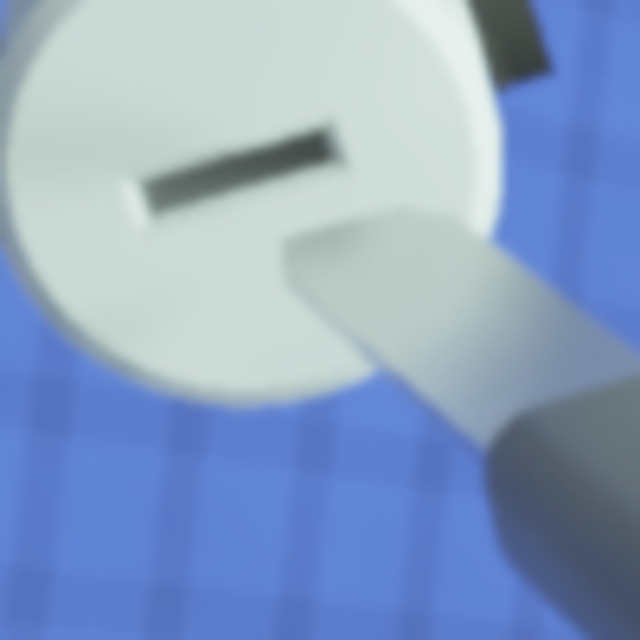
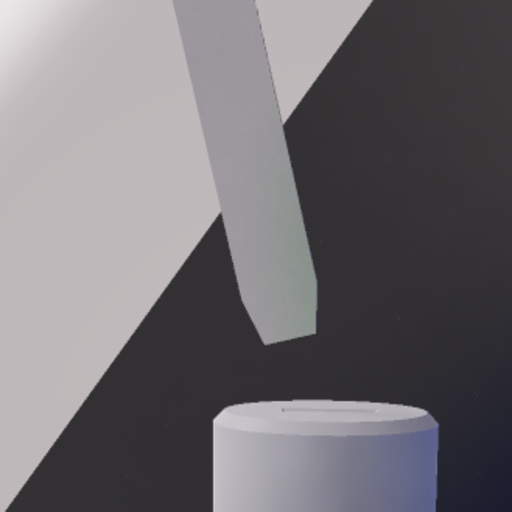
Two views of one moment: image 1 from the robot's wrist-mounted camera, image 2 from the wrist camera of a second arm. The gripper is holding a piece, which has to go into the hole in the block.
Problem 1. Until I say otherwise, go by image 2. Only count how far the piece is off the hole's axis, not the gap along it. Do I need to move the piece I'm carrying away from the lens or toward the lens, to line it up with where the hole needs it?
I need to move it toward the lens.

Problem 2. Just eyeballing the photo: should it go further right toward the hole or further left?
It should go further right.

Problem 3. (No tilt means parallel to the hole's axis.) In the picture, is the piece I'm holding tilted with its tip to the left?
No
